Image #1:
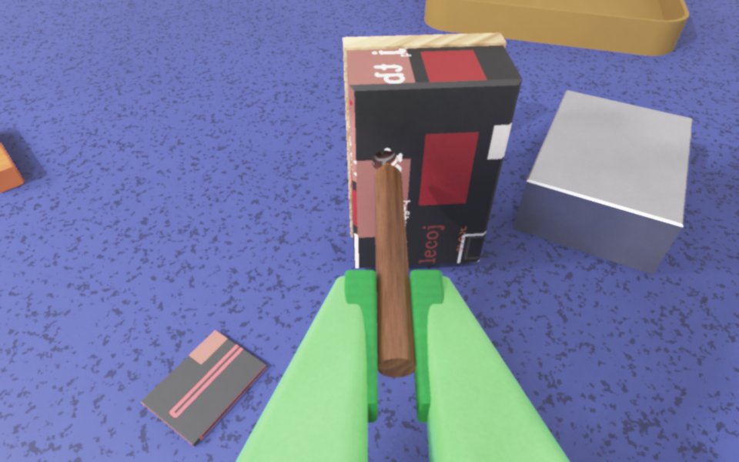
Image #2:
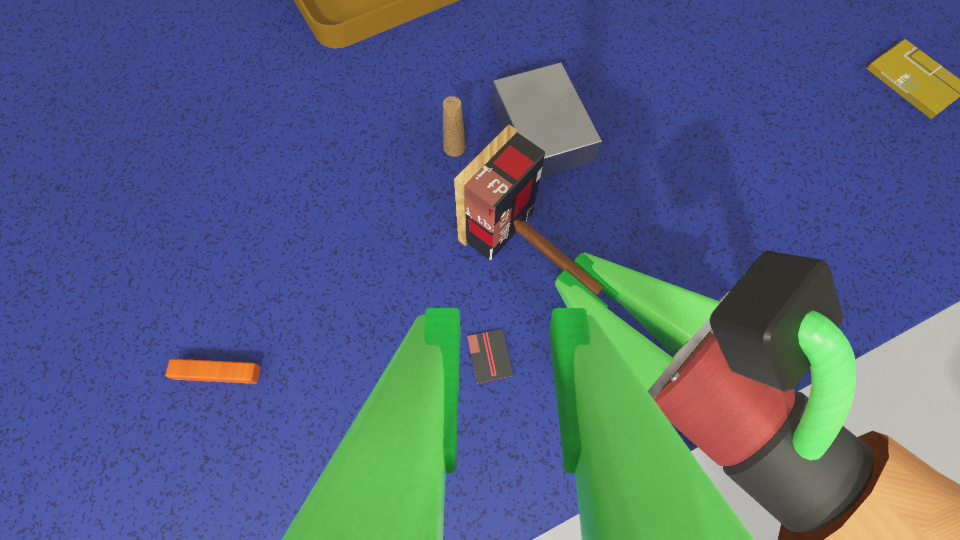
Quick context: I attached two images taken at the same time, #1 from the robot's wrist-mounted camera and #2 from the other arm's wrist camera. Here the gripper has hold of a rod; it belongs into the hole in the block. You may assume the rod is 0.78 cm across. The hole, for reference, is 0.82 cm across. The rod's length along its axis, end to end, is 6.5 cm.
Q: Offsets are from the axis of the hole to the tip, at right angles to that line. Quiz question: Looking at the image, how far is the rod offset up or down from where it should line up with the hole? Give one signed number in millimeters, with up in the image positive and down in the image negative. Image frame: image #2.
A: +1.9 mm
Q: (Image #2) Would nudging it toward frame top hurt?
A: Yes
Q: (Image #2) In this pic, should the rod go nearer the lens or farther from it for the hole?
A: Farther
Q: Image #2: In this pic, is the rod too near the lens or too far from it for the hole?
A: Too near
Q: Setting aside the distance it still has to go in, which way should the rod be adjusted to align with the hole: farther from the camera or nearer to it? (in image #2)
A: Farther
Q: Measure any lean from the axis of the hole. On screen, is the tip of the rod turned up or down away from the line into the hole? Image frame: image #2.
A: up
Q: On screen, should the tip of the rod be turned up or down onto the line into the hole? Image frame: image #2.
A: down
